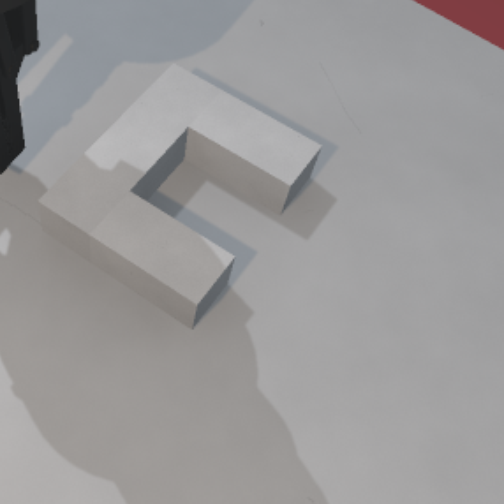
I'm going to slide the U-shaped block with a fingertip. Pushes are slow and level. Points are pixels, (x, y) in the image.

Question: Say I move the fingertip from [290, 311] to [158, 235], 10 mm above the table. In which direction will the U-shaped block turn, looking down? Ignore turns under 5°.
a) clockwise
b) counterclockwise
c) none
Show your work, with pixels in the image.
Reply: In the image, it goes mostly left.
The center of mass is at [171, 182].
The push's line passes below the center of mass.
Pushing left, below the center of mass, turns it clockwise.
Answer: a
